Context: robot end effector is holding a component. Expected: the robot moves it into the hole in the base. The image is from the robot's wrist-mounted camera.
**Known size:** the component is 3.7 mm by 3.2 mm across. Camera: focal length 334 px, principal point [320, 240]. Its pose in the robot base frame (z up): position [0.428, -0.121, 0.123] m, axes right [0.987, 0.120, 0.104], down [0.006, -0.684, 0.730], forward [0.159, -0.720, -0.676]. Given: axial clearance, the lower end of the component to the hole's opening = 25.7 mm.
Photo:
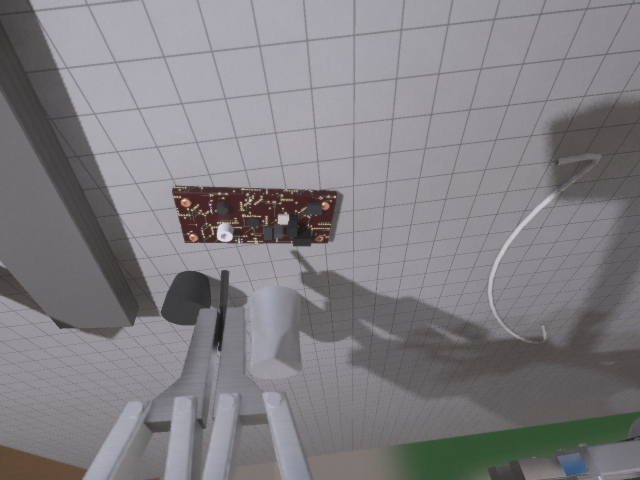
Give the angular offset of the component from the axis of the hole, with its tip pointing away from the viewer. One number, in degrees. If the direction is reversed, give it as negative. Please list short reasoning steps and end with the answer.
If it were straight, the component would be seen about 52° from end-on
It's seen about 82° from end-on
Its tail end leans 82 - 52 = 30° away from the viewer, so its tip points toward the viewer
So: -30
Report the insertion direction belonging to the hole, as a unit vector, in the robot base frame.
[0.00, 0.00, -1.00]
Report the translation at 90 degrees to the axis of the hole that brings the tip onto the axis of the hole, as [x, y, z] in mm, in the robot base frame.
[-2.8, -5.5, 0.0]
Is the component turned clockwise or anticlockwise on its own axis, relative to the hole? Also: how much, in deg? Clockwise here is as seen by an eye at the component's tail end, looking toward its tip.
Unclear from this view: probably between 14 deg clockwise and 32 deg anticlockwise. I'd look again from closer, or from another side.
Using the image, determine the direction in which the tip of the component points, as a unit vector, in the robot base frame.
[0.00, 0.50, -0.87]
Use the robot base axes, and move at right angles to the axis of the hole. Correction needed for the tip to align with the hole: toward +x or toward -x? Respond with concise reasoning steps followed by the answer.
Move to the right ≈ -1.9 mm, along [0.99, -0.15, 0.00]
Move away from the viewer ≈ 5.9 mm, along [-0.15, -0.99, 0.00]
x: -1.9 × 0.99 + 5.9 × -0.15 = -2.8 mm
So: -x
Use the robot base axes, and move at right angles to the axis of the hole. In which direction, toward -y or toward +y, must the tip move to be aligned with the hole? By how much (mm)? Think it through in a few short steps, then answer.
Move to the right ≈ -1.9 mm, along [0.99, -0.15, 0.00]
Move away from the viewer ≈ 5.9 mm, along [-0.15, -0.99, 0.00]
y: -1.9 × -0.15 + 5.9 × -0.99 = -5.6 mm
So: -y, 5.6 mm
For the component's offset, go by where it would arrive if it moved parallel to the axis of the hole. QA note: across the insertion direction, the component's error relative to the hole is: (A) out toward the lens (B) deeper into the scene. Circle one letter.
A
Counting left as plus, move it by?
1.9 mm
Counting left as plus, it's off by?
-1.9 mm
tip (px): [225, 270]
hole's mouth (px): [224, 236]
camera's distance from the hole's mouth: 17.3 cm
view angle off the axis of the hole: 47 deg
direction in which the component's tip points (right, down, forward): [-0.03, -0.97, 0.22]
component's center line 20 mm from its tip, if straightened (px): [220, 310]
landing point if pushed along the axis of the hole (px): [229, 228]
